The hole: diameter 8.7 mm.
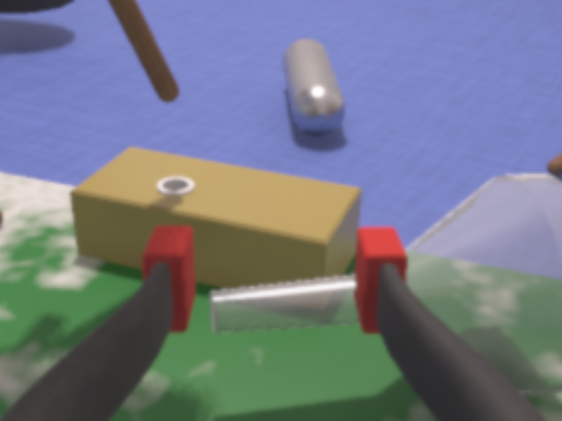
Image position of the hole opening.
(175, 184)

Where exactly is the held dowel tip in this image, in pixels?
(172, 100)

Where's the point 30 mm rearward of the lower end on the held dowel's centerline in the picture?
(129, 14)

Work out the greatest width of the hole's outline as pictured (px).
26 px

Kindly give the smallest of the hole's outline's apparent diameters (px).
11 px

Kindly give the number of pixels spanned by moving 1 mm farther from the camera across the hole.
1.3

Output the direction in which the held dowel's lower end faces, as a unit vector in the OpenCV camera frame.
[0.34, 0.69, 0.64]

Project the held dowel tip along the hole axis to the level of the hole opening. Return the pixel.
(176, 182)

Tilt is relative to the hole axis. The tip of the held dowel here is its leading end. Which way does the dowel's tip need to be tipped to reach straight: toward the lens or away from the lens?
Toward the lens, by 8°.

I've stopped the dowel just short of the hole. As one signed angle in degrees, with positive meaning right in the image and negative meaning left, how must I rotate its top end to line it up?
22°
